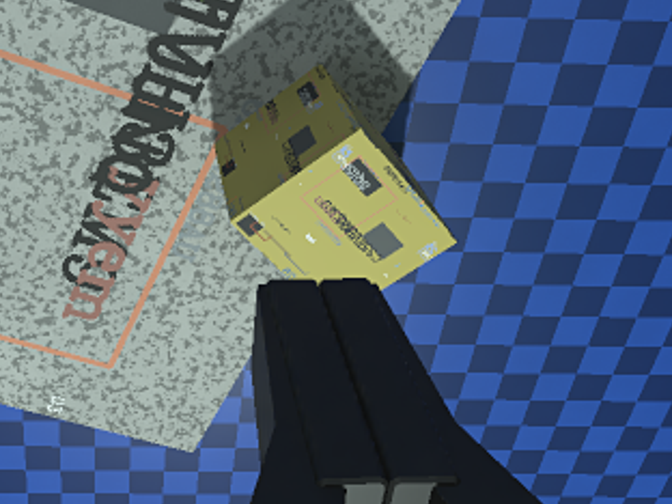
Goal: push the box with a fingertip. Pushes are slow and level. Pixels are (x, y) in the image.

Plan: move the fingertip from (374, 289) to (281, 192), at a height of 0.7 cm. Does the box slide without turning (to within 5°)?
No
